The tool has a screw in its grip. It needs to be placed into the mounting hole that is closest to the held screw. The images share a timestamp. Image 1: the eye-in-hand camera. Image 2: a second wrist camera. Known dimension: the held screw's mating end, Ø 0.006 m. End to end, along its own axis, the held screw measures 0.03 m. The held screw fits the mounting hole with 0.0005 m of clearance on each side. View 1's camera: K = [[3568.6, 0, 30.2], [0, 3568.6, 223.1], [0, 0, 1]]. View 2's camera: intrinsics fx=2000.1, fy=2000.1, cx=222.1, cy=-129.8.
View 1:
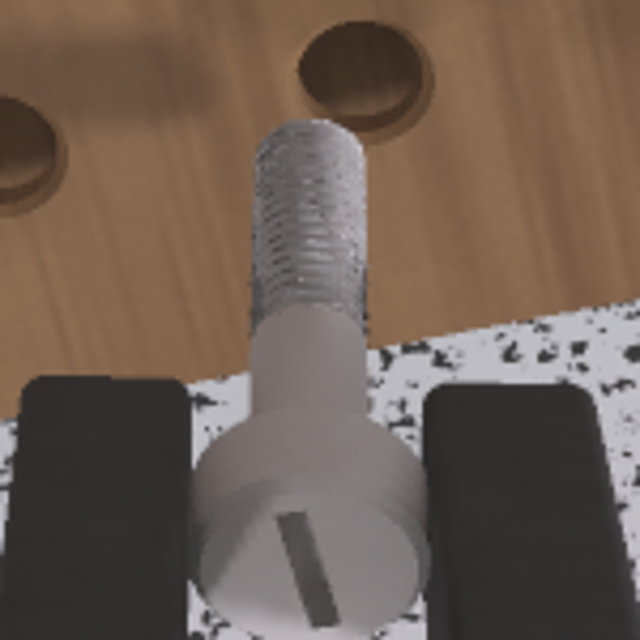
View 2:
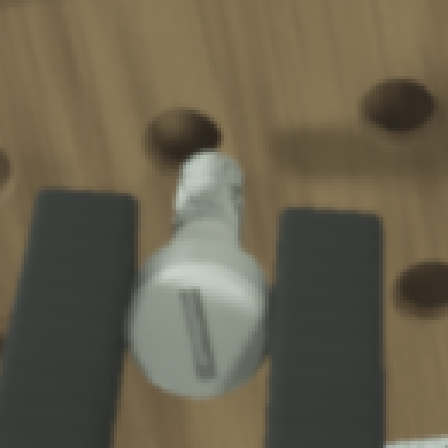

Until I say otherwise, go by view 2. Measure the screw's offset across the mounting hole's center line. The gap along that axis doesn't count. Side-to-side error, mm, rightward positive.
3 mm
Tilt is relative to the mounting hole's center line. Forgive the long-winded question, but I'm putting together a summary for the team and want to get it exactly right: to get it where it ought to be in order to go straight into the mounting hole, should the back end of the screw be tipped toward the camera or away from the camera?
Away
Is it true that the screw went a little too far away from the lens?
No
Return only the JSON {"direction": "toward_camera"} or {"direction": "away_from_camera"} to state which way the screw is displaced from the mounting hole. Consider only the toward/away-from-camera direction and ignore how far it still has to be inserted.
{"direction": "toward_camera"}
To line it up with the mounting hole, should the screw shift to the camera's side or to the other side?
the other side
